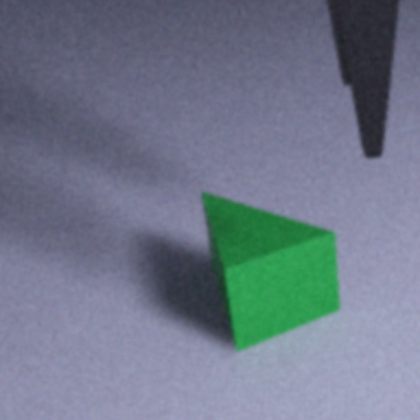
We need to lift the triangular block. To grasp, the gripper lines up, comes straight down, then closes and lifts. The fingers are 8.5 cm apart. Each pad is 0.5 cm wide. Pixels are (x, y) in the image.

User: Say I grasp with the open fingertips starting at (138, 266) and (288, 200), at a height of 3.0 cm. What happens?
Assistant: It's held firmly, and lifts cleanly.
